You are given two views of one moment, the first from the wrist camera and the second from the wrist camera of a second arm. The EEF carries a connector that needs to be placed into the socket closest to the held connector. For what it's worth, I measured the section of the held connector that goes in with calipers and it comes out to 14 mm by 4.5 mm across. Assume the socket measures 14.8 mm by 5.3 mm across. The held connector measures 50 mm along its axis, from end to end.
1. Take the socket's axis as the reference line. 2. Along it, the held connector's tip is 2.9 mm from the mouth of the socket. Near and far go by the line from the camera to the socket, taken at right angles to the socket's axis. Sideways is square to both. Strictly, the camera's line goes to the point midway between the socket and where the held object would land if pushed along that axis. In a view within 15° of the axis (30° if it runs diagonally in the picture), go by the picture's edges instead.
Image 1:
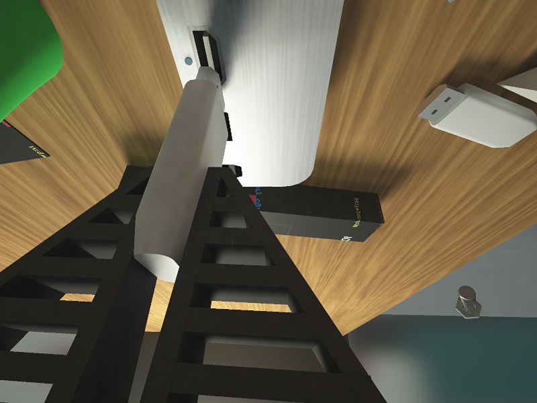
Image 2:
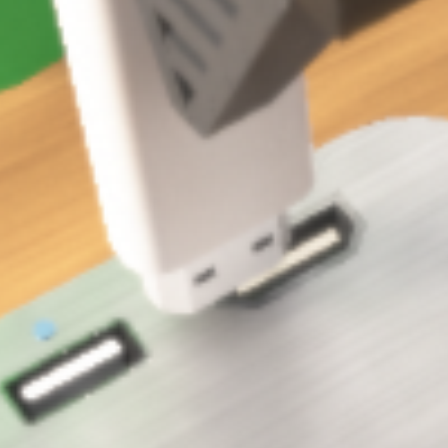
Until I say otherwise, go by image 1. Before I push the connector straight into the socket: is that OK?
No. Tilt the connector's back end 2° right, pivoting on its tip. Move the connector 2.9 mm left and 6.1 mm towards the camera. Then slide it straight in.
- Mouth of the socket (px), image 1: [209, 60]
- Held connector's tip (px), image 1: [214, 90]
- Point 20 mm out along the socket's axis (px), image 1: [196, 111]
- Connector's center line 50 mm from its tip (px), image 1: [165, 268]
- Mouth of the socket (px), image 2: [286, 256]
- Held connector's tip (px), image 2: [224, 273]
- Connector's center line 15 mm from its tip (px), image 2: [207, 165]
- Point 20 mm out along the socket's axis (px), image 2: [272, 116]
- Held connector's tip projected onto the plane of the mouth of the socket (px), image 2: [227, 292]
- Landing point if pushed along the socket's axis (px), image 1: [215, 84]
